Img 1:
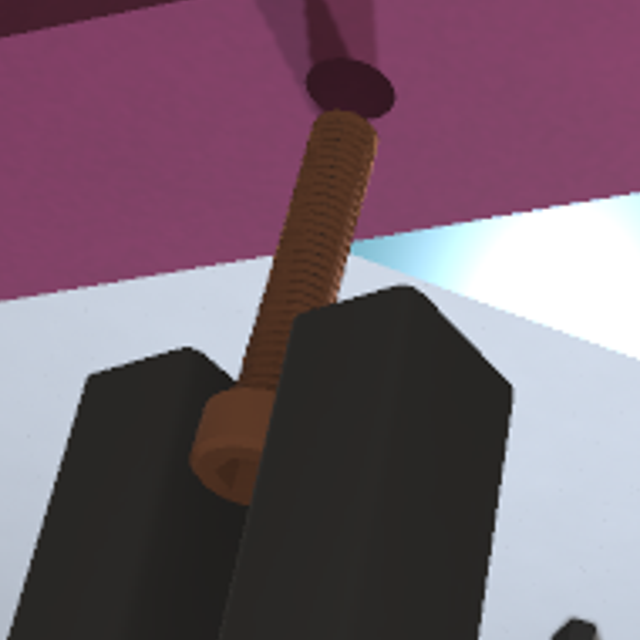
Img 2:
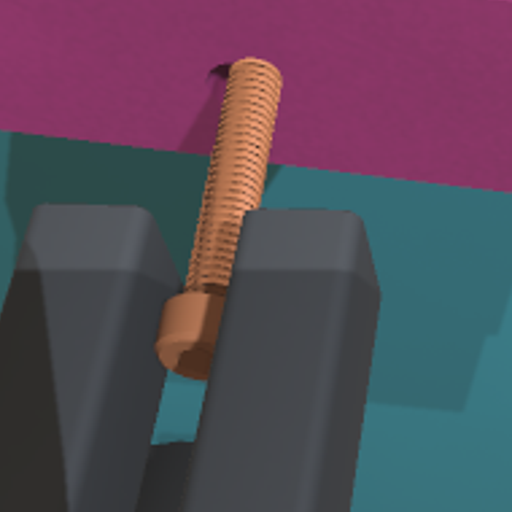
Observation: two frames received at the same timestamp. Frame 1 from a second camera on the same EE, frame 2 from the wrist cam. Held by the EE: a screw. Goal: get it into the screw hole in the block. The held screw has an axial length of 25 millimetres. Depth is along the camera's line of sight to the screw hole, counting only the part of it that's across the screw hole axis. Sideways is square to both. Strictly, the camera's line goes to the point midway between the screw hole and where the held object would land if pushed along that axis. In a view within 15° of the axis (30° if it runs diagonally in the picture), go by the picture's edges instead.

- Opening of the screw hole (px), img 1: (350, 90)
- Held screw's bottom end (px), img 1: (346, 132)
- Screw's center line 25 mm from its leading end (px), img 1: (250, 475)
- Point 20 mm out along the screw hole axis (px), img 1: (293, 368)
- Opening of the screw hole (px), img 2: (240, 87)
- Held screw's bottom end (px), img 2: (256, 74)
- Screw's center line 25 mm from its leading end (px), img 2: (201, 359)
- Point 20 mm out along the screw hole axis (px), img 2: (189, 295)
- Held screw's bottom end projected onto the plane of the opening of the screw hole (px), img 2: (257, 66)
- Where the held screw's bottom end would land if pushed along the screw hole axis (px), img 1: (348, 122)
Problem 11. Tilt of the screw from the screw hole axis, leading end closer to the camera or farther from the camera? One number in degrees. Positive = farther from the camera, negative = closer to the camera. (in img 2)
-3.0
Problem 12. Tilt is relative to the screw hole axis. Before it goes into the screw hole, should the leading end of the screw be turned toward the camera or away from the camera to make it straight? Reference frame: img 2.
away
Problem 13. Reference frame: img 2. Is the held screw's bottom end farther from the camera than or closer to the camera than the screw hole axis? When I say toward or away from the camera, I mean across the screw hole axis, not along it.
Closer
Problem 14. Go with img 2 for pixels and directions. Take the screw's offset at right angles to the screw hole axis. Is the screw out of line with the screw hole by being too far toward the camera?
Yes
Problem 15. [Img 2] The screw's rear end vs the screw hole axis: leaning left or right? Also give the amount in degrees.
Right, 1.9 deg
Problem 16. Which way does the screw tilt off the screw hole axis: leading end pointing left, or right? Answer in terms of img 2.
Left
